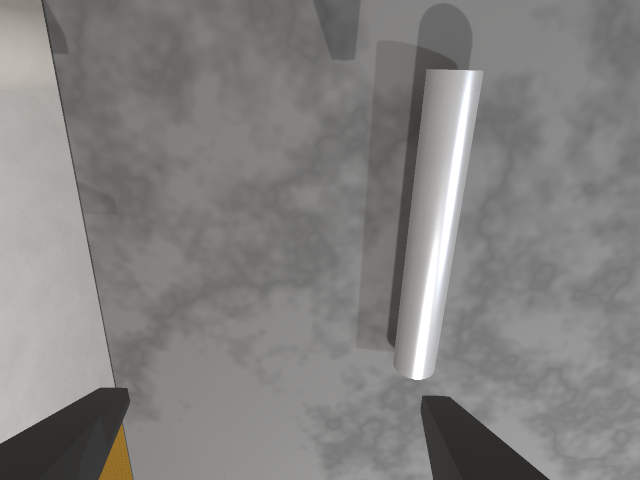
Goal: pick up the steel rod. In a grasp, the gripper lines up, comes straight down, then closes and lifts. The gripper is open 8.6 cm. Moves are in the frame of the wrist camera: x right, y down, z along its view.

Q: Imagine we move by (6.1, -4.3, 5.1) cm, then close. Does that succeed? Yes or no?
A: No
